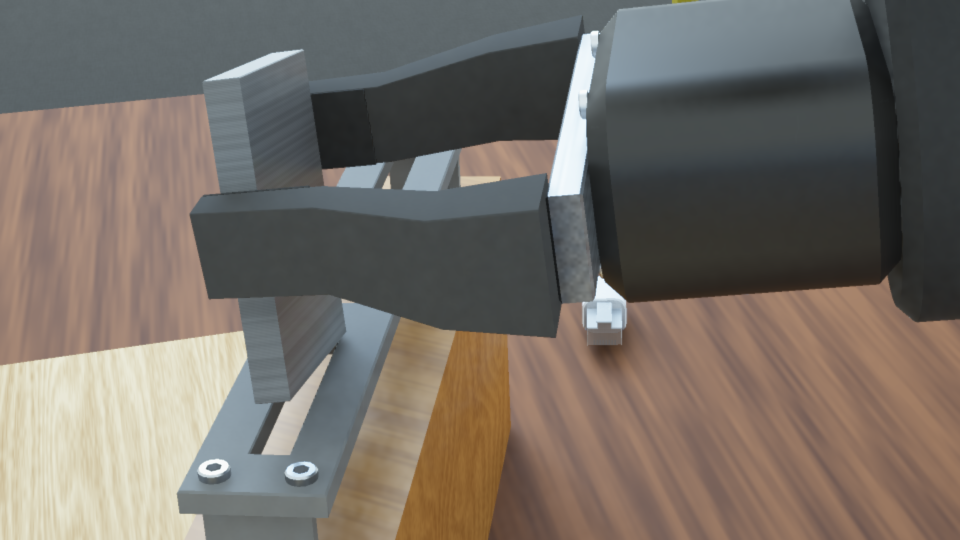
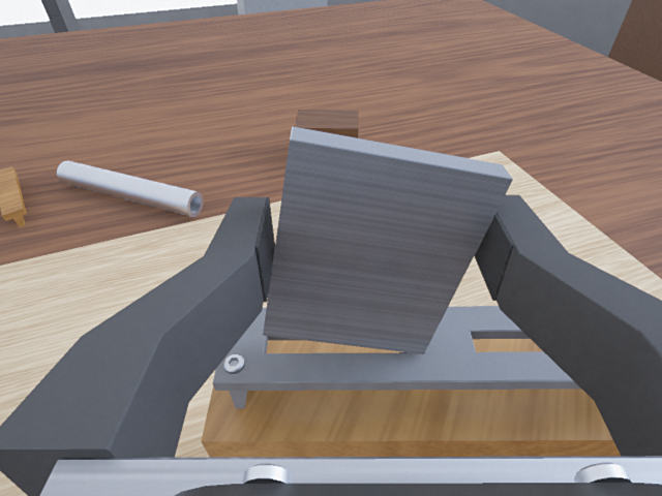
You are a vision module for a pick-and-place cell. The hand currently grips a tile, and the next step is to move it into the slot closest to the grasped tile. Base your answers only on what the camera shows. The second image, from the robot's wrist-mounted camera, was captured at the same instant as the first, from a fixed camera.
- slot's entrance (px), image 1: (297, 390)
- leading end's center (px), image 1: (303, 366)
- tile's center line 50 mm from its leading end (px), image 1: (263, 110)
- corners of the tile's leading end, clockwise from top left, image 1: (315, 335), (346, 332), (290, 401), (255, 404)
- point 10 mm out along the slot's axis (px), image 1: (293, 344)
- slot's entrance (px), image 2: (343, 341)
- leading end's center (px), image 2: (344, 336)
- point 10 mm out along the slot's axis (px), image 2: (343, 322)
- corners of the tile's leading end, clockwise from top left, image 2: (265, 317), (419, 337), (423, 354), (262, 335)
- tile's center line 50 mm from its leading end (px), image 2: (391, 188)
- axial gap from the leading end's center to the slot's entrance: 5 mm
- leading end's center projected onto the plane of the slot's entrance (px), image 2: (344, 346)
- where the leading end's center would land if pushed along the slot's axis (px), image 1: (306, 389)

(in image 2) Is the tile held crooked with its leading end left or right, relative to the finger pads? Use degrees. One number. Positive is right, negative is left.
-12

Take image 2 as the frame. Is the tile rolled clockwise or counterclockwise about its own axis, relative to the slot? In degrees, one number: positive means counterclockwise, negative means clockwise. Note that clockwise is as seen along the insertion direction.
0

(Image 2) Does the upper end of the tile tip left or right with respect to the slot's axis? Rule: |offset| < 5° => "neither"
right

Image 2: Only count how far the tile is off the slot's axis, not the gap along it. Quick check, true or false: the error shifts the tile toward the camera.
True

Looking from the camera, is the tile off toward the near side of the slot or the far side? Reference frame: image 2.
Near side

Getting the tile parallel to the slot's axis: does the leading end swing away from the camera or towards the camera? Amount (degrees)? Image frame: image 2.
away, 7°

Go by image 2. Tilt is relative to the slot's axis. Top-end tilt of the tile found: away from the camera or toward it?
The top end is tilted 7° away from the camera.
